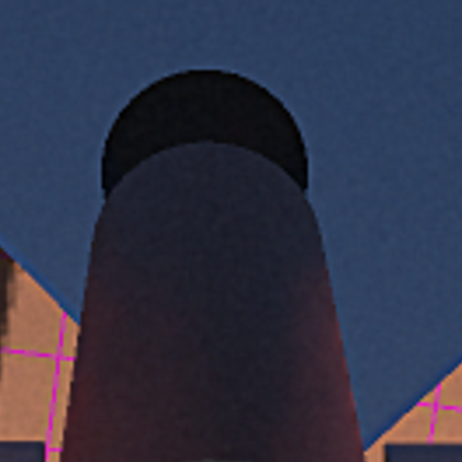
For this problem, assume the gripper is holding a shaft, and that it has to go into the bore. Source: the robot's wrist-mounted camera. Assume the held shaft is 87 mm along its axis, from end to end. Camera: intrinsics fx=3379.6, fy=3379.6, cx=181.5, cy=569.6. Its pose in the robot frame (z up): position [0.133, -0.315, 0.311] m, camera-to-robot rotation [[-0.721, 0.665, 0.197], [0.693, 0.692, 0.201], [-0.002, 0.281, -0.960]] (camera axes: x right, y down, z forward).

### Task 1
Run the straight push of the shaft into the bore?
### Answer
Yes. It's lined up and straight, so guide it straight in.

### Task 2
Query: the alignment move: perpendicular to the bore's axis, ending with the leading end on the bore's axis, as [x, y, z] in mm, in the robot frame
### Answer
[0.1, 0.1, 0.0]

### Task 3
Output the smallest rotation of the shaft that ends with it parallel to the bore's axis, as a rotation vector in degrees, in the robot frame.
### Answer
[0, 0, 0]

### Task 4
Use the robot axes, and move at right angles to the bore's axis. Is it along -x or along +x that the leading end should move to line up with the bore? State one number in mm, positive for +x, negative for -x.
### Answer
0

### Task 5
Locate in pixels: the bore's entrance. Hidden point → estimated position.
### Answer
[204, 173]

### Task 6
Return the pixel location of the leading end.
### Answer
[206, 257]

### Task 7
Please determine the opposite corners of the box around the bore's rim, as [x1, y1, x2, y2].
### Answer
[101, 69, 308, 274]

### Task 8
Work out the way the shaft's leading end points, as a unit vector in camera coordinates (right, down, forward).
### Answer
[0.00, -0.28, 0.96]

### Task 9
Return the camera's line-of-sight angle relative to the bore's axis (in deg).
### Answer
10 degrees

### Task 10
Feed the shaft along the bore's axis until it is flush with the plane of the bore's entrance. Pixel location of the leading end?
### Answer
[204, 172]

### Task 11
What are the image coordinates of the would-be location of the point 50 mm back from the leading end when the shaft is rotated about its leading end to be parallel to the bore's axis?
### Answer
[211, 433]

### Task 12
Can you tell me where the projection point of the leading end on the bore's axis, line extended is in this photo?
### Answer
[206, 259]
